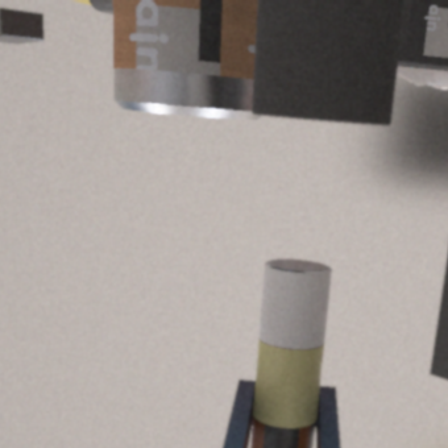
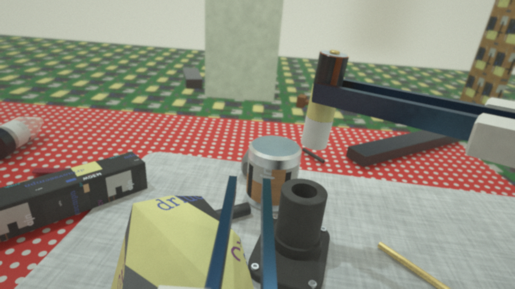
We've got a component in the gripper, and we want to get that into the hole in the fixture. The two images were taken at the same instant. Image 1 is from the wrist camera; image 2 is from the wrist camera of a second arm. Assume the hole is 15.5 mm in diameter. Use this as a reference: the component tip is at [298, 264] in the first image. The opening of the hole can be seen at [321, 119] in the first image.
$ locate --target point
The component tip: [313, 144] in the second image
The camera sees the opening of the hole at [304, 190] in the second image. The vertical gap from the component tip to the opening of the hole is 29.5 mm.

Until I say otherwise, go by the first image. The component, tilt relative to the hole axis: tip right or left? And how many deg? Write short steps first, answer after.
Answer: Tip at [298, 264]
30 mm back along its center line: [286, 397]
If it were straight, that would be at [288, 394]
The difference has a component of 1.3 px left
At about 4.48 px/mm, that's 1.3 / 4.48 = 0.3 mm
Its tail end leans asin(0.3 / 30) = 1° that way, so its tip points right
Final answer: 1° right

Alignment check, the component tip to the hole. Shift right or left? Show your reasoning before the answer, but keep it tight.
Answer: Tip at [298, 264], hole at [321, 119]
Gap along the axis ≈ 29.5 mm
Pushed straight in, it lands at [310, 118]
Its miss has a component of 11.4 px left
Scale that way ≈ 5.08 px/mm
Offset = 11.4 / 5.08 = 2.2 mm
Final answer: Right

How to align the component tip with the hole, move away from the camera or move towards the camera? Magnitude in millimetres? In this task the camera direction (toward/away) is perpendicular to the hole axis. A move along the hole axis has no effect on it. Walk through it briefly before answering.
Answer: The first image: tip at [298, 264], hole at [321, 119]
The second image: tip at [313, 144], hole at [304, 190]
Let g be the gap along the axis, d the offset away from the first image's camera, and s the offset to the right in the first image
s ≈ -2.2 mm
In the first image it looks 29.5 mm out along the axis: 1.0 g - 0.02 d = 29.5
In the second image it looks 0.9 mm across the axis (right is positive): -0.9 d - 0.44 s = 0.9
Solving: g = 29.5 mm, d = 0.1 mm
Final answer: 0.1 mm towards

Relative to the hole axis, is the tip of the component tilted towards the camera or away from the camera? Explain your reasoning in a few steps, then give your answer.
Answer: Tip at [298, 264]
30 mm back along its center line: [286, 397]
If it were straight, that would be at [288, 394]
The difference has a component of 3.3 px towards the camera
At about 1.88 px/mm, that's 3.3 / 1.88 = 1.8 mm
Its tail end leans asin(1.8 / 30) = 3° that way, so its tip points away from the camera
Final answer: Away

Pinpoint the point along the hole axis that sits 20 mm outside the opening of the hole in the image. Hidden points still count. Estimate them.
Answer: [312, 220]

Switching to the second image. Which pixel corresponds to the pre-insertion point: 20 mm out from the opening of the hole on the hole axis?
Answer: [309, 160]

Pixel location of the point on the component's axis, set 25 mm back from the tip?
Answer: [323, 102]

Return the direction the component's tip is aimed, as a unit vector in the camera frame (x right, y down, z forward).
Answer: [-0.12, 0.88, 0.46]

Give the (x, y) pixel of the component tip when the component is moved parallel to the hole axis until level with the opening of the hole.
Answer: [306, 188]

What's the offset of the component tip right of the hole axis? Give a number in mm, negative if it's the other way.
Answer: 0.8
